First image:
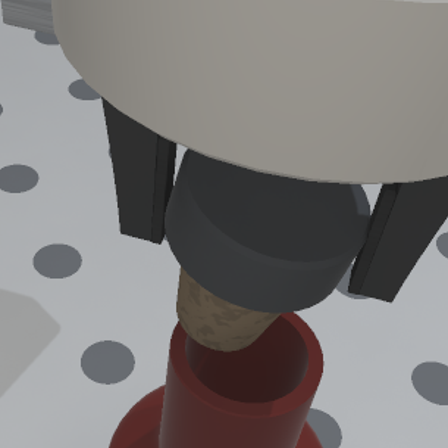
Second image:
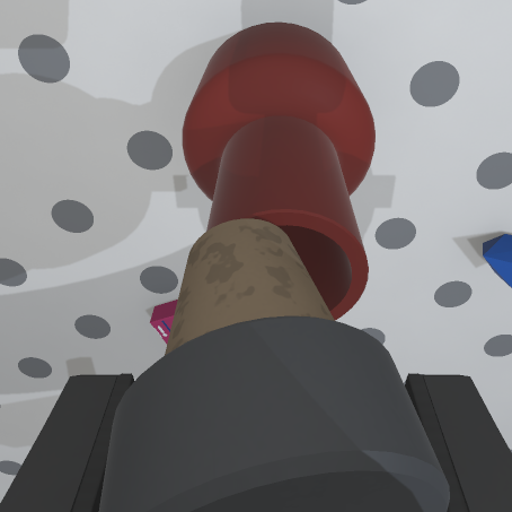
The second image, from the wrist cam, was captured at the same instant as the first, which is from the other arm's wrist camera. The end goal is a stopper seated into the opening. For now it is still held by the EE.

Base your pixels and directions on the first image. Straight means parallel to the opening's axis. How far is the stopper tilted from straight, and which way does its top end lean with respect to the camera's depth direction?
2 degrees, top end toward the camera
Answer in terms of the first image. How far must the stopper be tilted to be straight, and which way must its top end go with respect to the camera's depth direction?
2 degrees, top end away from the camera
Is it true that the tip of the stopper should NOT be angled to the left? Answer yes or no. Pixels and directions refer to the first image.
yes
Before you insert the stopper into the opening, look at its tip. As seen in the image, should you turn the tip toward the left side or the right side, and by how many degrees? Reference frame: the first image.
The right side, 10 degrees
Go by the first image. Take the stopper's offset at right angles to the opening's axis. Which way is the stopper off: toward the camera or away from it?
Away from the camera, 7 mm.
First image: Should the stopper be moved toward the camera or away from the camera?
toward the camera
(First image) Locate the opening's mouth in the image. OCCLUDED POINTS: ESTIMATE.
(247, 350)
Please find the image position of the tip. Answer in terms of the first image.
(219, 313)
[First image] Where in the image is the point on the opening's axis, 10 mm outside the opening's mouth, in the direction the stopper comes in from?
(253, 321)
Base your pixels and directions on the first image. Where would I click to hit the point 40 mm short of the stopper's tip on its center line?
(278, 187)
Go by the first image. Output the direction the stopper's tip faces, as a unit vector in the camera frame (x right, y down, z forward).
[-0.23, 0.59, 0.78]
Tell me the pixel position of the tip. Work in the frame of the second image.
(241, 260)
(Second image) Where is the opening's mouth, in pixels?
(283, 278)
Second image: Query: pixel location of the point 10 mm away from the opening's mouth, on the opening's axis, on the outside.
(285, 323)
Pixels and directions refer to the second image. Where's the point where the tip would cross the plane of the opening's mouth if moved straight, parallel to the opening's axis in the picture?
(241, 252)
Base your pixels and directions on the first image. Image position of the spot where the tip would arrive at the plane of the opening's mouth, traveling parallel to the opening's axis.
(218, 318)
